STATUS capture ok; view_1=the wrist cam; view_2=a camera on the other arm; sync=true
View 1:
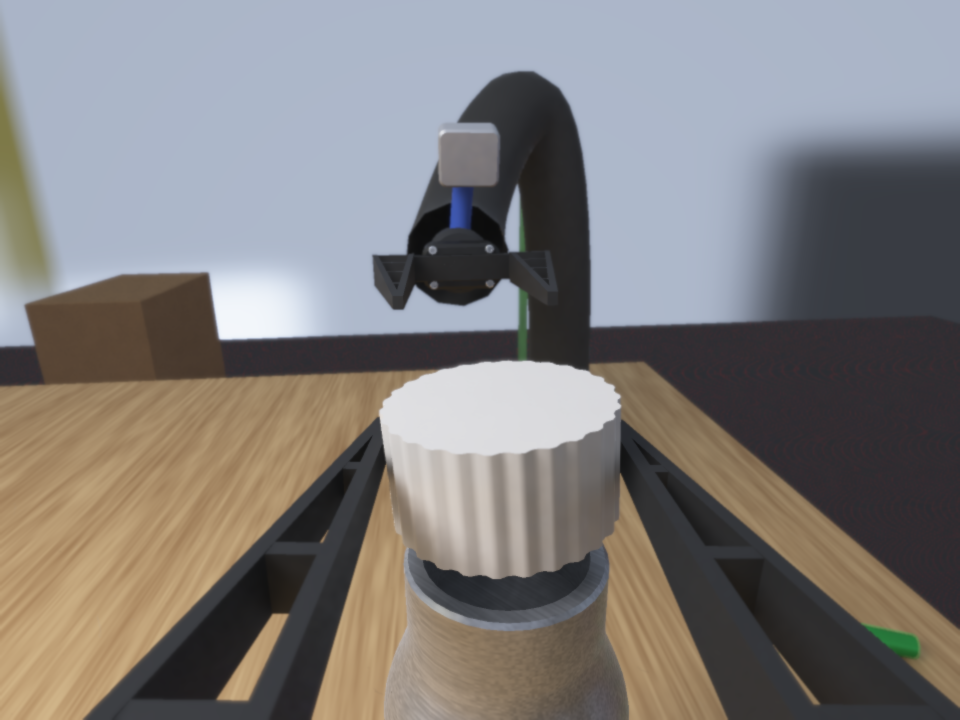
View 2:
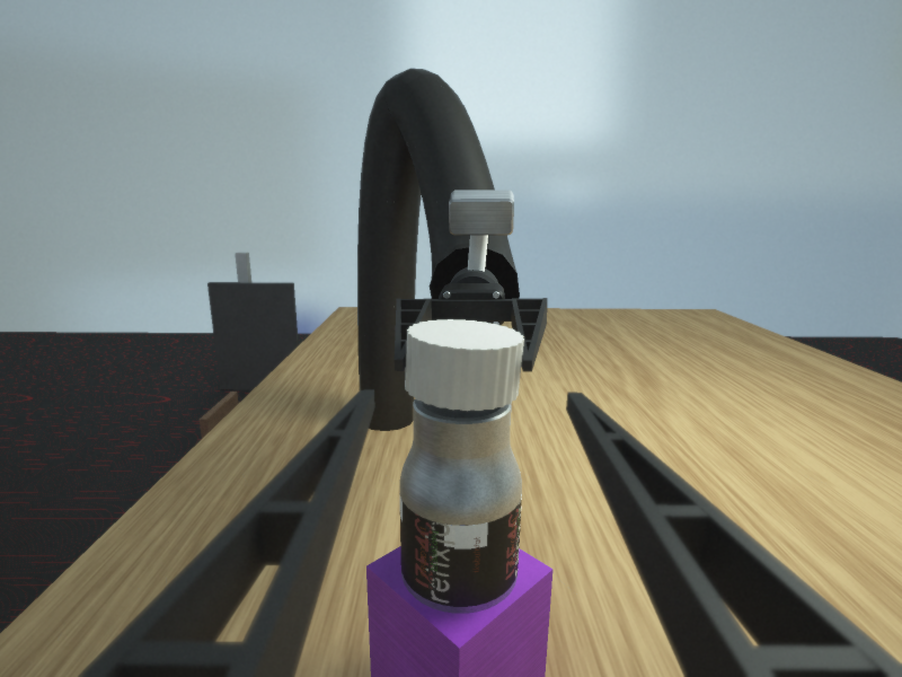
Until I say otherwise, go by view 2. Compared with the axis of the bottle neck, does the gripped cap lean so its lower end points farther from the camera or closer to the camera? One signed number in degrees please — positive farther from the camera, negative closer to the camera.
0
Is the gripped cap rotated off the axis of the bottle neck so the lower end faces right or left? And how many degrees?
left, 3 degrees
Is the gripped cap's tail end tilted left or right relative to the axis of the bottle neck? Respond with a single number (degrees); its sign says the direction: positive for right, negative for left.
3
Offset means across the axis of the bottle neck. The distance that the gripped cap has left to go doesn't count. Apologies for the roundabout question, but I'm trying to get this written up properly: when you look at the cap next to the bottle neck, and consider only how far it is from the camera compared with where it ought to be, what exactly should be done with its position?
Move it farther from the camera
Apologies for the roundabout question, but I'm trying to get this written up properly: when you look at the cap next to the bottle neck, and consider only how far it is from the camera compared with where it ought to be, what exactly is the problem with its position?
It's too close to the camera
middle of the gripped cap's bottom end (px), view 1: [505, 502]
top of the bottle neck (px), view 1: [505, 549]
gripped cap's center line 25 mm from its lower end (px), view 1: [499, 410]
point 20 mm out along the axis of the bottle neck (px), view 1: [506, 476]
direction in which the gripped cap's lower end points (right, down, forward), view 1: [0.07, 0.95, 0.31]
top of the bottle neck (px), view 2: [462, 401]
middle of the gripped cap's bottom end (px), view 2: [461, 388]
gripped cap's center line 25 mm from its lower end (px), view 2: [465, 338]
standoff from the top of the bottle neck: 9.4 mm
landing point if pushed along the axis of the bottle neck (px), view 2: [461, 406]
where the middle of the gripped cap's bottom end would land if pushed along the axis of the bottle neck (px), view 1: [505, 535]
